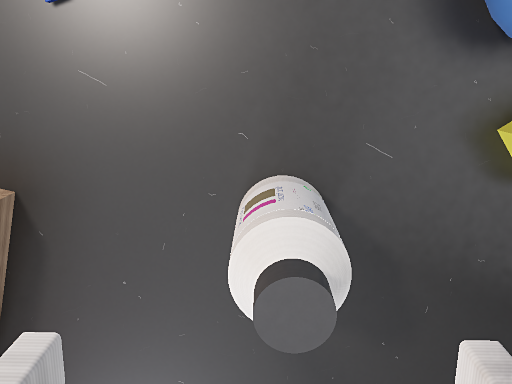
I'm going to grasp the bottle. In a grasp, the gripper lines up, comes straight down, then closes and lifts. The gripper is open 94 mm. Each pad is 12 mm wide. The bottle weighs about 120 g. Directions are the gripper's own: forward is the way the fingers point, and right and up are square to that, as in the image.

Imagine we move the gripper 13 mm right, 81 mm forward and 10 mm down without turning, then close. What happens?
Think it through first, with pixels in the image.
Open fingertips: [175, 266] and [408, 270]
Their height above the table: 73 mm
Way in: clear.
The fingers overlap it by 36 mm from their tips.
Width at the pads: 48 mm
Once gripped, the pads press on it head-on.
Weight: about 120 g
Center of mass: [286, 249], 1 mm horizontally from the middle of where it's gripped
The pads can hold that.
Answer: It's held firmly, and lifts cleanly.
